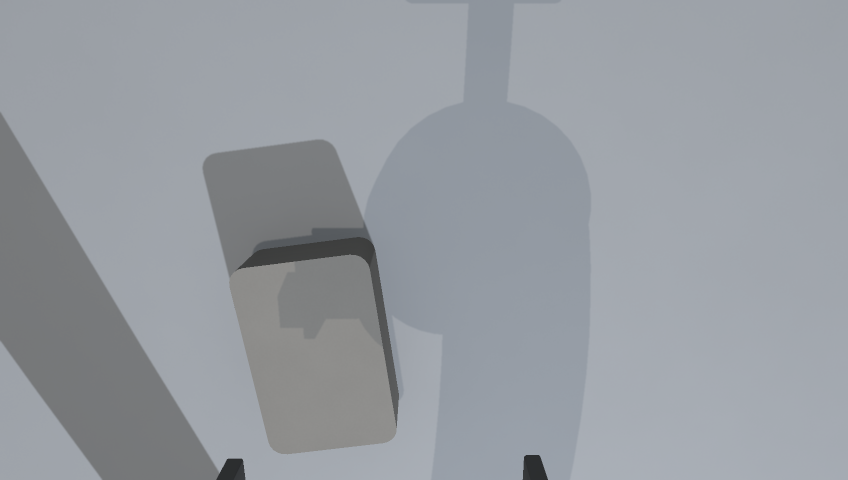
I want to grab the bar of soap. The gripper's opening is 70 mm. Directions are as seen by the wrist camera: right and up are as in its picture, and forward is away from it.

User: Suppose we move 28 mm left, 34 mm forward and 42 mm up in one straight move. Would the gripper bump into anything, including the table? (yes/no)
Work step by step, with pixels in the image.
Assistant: Path of the gripper's tip: (384, 470) to (306, 290)
Height above the table: 89 mm to 44 mm
Nothing is in the way.
Answer: no

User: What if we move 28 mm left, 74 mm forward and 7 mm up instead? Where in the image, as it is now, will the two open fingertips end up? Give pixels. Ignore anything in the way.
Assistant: (241, 370) and (417, 368)

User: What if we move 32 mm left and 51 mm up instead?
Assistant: (117, 271) and (394, 268)

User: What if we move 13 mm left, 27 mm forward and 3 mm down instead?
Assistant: (234, 440) and (463, 438)

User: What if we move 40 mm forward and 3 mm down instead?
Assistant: (288, 426) and (499, 423)
